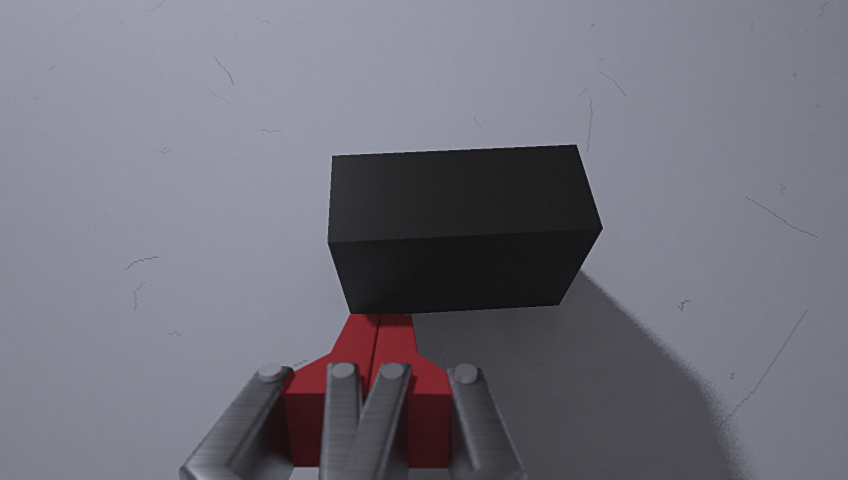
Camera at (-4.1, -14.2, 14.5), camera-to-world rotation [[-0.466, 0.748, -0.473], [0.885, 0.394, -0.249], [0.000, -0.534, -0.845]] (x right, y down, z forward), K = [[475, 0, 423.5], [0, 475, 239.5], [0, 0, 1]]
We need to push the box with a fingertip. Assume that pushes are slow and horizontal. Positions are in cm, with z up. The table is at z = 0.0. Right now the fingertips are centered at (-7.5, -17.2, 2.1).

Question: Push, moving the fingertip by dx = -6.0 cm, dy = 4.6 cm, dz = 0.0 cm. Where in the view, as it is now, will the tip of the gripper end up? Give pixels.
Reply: (610, 246)

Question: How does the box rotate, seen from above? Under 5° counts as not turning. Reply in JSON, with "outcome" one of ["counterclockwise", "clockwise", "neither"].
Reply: {"outcome": "counterclockwise"}

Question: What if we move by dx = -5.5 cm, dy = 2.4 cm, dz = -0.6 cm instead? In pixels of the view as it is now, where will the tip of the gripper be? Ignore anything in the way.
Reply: (533, 239)

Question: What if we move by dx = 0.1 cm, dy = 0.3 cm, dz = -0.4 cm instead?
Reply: (390, 358)

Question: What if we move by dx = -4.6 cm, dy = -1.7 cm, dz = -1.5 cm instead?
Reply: (410, 229)

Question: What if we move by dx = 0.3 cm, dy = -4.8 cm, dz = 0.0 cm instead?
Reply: (234, 283)
